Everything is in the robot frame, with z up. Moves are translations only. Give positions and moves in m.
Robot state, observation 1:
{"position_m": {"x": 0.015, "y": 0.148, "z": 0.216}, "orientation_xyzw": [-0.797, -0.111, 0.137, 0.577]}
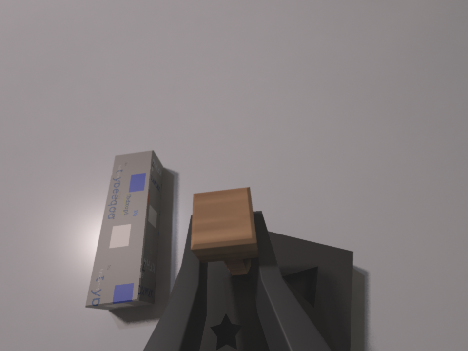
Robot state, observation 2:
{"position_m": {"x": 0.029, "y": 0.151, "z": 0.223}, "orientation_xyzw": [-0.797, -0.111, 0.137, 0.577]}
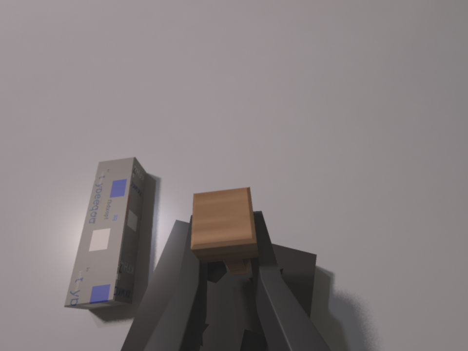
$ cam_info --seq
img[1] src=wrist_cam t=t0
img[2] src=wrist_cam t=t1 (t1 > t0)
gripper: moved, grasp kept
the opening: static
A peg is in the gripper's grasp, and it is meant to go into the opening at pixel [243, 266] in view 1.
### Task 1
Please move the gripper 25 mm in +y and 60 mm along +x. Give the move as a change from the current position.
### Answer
{"x": 0.060, "y": 0.025, "z": 0.000}
